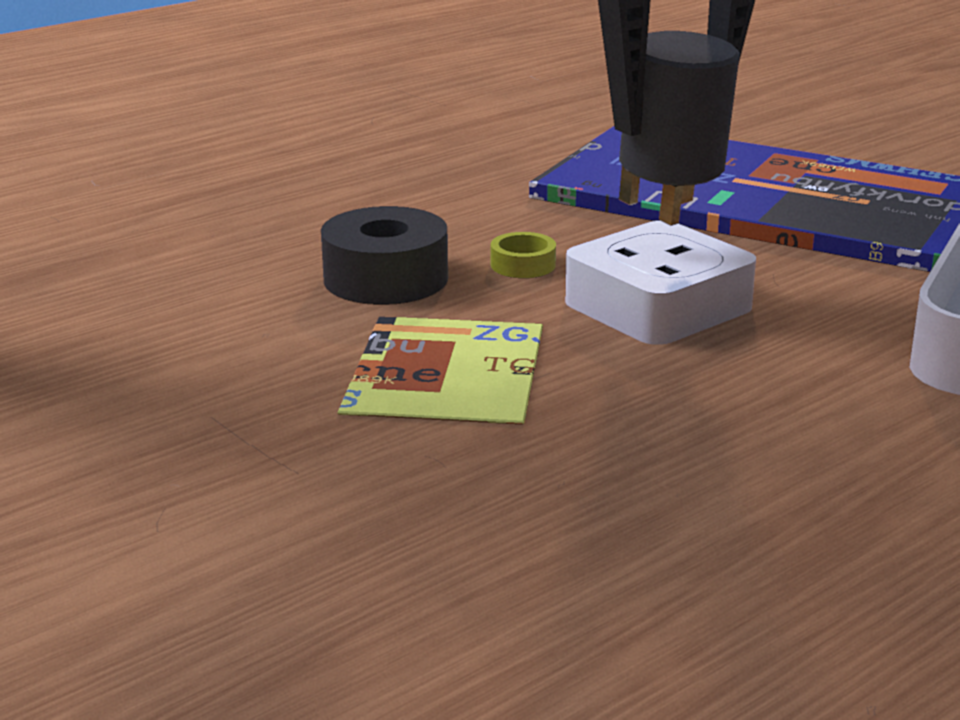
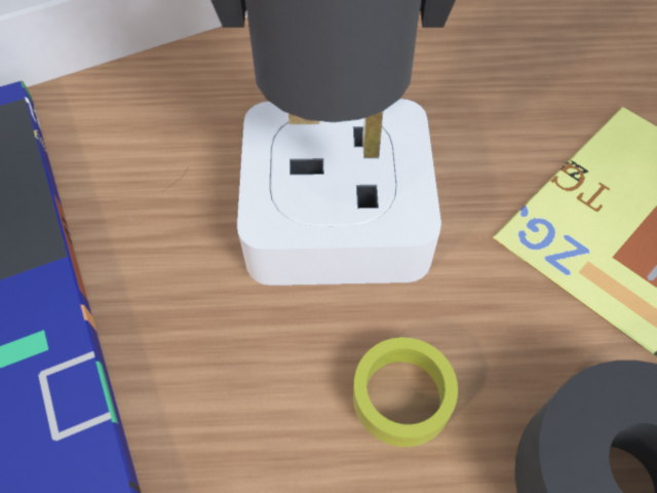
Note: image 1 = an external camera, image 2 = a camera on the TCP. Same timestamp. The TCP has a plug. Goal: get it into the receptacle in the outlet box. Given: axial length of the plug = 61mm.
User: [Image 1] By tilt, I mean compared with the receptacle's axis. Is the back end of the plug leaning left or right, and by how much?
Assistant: Right, 3°
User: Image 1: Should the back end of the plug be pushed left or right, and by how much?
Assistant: Left, 3°
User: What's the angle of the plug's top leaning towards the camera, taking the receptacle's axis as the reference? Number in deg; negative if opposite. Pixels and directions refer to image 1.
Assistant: 3
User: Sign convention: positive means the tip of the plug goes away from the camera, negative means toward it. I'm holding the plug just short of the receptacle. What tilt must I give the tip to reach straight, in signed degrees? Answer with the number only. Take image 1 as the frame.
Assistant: -3
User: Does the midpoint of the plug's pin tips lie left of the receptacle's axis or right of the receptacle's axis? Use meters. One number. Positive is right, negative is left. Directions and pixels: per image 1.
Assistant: 0.000
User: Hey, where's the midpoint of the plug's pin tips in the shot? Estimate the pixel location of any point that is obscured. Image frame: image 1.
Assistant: (666, 206)
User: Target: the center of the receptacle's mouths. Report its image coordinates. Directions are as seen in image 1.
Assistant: (665, 254)
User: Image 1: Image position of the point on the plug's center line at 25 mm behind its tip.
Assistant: (673, 143)
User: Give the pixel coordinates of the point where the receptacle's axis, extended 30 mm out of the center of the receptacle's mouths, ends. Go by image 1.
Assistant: (669, 179)
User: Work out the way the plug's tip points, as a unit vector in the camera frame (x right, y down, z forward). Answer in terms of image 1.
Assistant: [-0.04, 0.87, 0.50]
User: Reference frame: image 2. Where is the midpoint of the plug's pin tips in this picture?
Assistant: (333, 120)
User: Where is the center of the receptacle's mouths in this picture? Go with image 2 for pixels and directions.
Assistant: (332, 166)
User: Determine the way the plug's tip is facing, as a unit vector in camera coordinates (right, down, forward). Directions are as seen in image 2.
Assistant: [0.00, 0.57, 0.82]
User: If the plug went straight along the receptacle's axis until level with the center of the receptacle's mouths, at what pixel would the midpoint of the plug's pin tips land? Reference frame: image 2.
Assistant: (333, 166)
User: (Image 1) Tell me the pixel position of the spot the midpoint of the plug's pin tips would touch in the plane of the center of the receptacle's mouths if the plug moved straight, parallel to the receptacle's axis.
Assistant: (664, 254)
